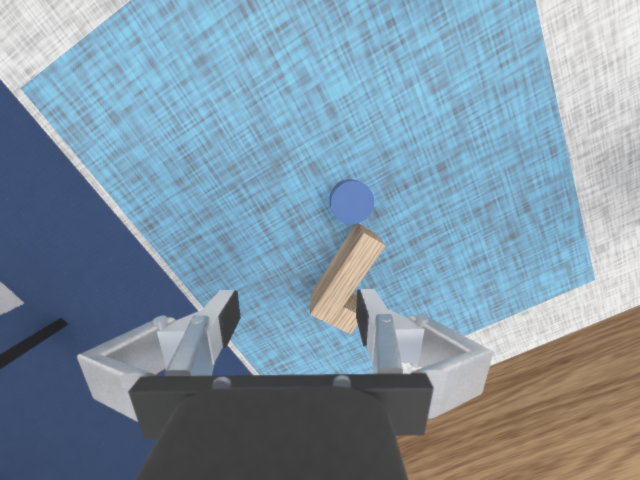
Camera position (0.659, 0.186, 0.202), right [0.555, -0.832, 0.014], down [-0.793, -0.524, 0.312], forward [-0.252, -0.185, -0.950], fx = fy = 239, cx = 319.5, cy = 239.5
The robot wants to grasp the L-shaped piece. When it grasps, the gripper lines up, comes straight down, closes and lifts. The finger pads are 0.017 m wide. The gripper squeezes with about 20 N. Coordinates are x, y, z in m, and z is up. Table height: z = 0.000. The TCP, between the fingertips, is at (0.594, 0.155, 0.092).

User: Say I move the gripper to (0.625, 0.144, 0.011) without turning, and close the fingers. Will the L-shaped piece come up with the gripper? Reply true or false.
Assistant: false

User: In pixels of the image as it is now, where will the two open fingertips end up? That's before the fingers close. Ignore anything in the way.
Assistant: (299, 227) and (374, 226)

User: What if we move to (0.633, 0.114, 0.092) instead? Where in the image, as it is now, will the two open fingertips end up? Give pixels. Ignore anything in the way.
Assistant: (344, 286) and (462, 286)

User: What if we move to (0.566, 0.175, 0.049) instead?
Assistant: (213, 284) and (300, 283)

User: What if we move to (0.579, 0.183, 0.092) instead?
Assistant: (178, 299) and (296, 299)

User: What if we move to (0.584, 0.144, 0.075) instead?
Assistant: (255, 308) and (356, 308)

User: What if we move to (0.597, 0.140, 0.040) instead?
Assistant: (280, 271) and (363, 270)

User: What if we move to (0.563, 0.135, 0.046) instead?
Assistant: (261, 311) and (343, 311)

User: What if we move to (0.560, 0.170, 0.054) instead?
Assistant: (213, 298) and (301, 297)

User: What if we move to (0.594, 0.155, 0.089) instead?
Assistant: (240, 301) and (355, 300)
